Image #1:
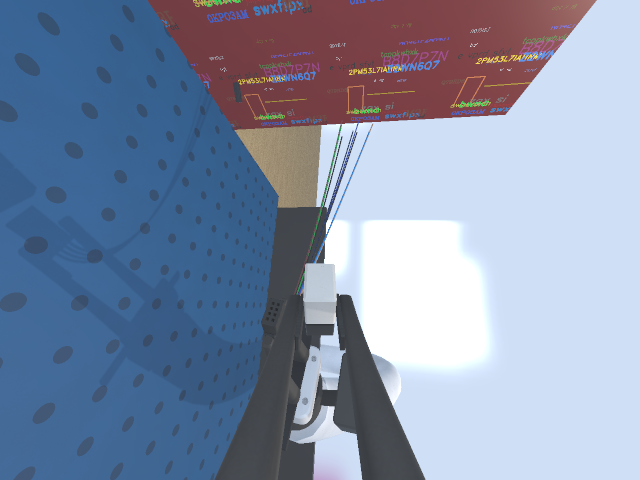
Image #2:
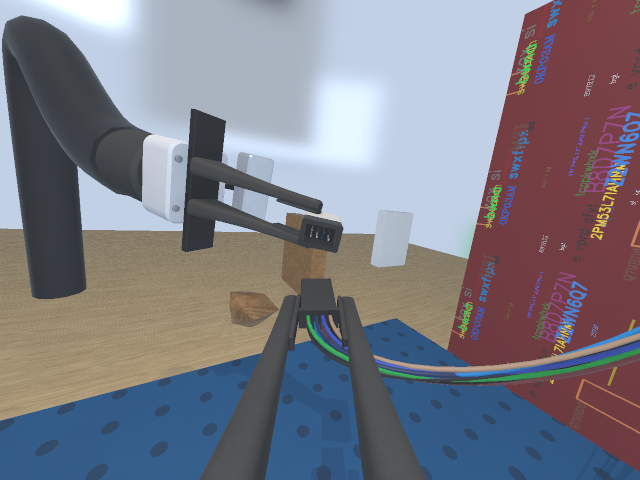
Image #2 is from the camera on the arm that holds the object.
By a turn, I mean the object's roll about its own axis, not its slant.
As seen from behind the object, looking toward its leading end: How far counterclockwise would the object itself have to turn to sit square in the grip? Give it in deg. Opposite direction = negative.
0
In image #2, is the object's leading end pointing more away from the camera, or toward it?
away
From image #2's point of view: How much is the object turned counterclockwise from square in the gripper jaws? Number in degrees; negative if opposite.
0
